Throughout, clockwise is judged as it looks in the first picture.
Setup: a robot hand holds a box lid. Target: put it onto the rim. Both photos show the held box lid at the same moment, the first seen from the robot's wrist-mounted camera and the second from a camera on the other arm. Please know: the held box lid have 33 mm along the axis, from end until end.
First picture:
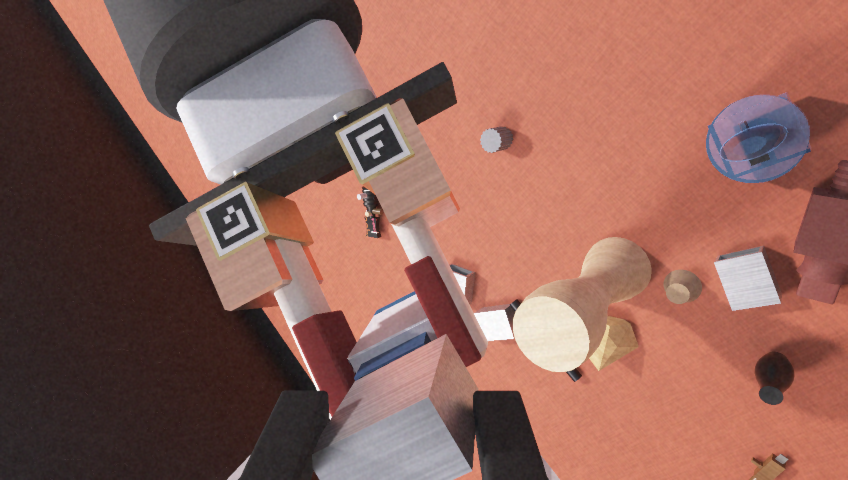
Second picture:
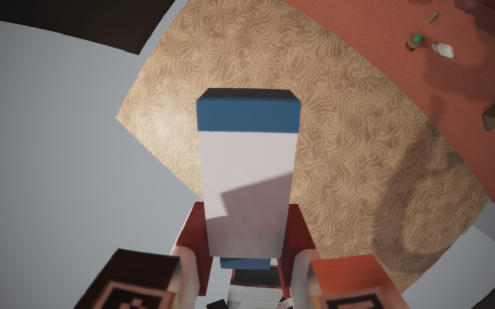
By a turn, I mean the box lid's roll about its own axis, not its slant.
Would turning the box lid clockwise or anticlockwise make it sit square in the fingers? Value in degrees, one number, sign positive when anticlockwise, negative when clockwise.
-30
